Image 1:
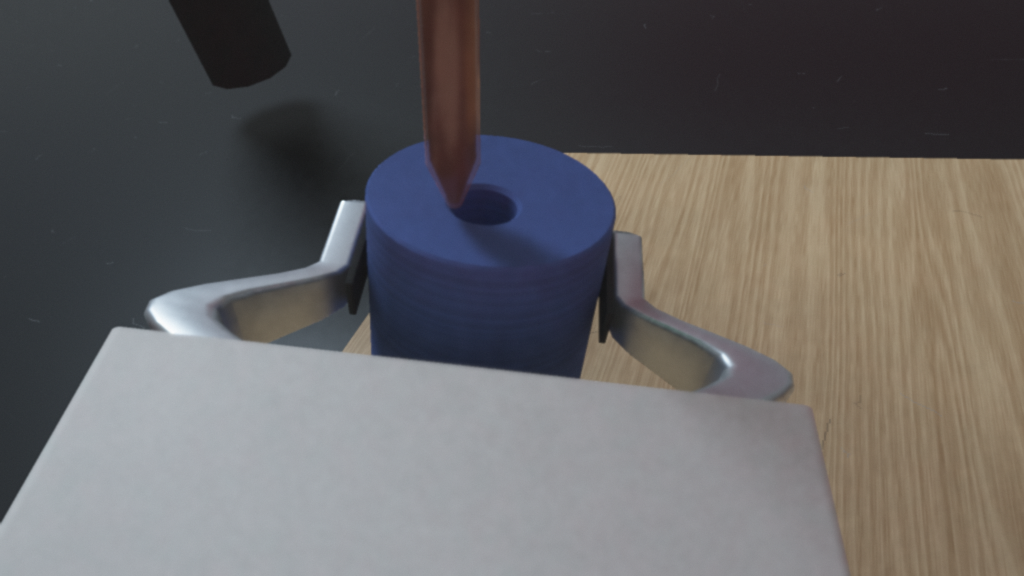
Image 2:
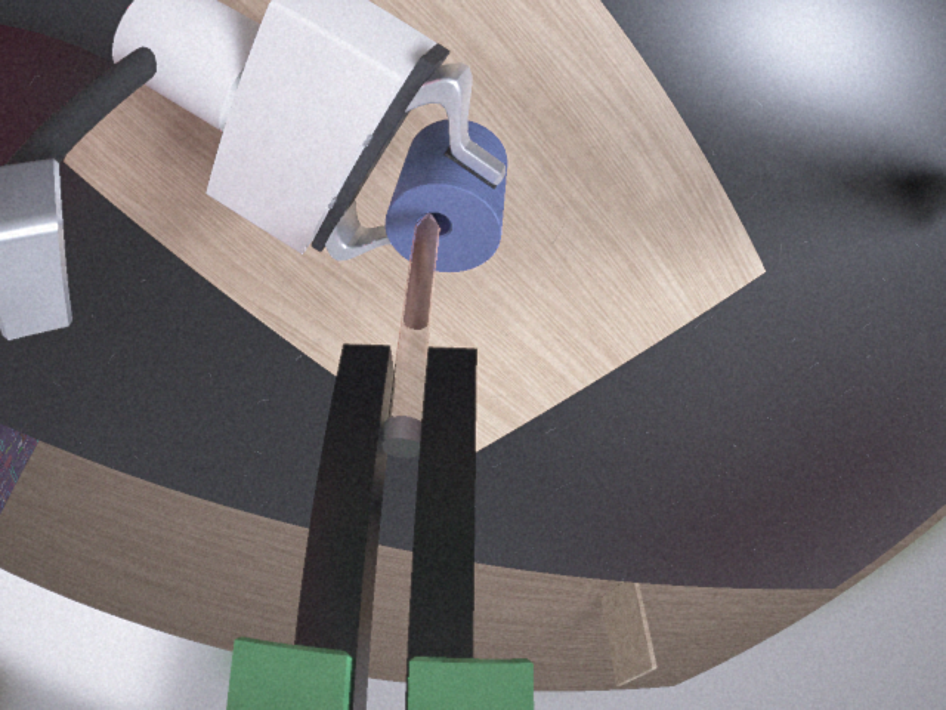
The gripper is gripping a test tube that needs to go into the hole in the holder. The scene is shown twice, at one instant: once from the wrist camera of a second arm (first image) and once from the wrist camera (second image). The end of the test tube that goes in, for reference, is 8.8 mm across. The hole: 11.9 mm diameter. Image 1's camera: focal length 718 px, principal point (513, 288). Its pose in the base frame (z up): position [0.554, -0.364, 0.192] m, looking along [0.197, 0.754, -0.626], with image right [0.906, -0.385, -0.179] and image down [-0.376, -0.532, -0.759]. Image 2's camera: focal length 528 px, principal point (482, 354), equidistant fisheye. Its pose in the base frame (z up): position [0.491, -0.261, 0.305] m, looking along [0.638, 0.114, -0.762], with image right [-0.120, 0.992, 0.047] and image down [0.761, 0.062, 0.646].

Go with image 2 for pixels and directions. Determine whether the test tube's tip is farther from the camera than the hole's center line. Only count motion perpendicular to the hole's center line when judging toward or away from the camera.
No

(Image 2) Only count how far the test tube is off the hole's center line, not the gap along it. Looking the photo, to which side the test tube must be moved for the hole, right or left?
Right

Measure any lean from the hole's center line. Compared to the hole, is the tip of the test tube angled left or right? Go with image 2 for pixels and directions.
Left.

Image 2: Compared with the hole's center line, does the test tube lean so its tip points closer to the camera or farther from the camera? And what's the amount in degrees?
Farther, 4°

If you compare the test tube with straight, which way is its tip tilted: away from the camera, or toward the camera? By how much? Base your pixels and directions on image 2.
Away from the camera, 4 degrees
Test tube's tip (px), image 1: (454, 205)
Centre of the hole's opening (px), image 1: (483, 203)
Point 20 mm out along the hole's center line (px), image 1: (492, 95)
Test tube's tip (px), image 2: (428, 215)
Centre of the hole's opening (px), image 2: (434, 225)
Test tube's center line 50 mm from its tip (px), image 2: (416, 317)
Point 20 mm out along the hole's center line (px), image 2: (426, 262)
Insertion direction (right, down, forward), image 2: [0.08, -0.81, 0.58]
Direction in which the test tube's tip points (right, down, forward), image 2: [0.00, -0.79, 0.62]
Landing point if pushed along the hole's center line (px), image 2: (429, 212)
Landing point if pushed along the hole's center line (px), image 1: (454, 215)

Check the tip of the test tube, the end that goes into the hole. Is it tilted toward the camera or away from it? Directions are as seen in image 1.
Toward the camera

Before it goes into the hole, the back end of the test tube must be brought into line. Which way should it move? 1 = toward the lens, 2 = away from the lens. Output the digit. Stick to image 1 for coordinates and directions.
1

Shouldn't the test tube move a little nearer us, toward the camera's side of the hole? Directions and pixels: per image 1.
No

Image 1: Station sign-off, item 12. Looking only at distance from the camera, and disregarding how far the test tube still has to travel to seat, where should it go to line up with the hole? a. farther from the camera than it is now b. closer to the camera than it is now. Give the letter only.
a
